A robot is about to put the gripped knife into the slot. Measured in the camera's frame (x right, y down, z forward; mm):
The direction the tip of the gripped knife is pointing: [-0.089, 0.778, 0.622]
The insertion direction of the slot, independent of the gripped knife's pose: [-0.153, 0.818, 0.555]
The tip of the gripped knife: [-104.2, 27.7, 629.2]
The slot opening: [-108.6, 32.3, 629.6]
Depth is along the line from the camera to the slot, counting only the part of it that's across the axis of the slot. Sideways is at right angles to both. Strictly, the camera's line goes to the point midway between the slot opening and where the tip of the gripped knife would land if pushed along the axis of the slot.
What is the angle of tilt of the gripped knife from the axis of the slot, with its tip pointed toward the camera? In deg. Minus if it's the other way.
-4
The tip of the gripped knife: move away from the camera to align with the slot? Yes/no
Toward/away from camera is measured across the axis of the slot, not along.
No
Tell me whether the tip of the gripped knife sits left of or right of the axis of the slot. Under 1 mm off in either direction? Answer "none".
Right
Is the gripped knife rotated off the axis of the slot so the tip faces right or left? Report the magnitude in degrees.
Right, 4°
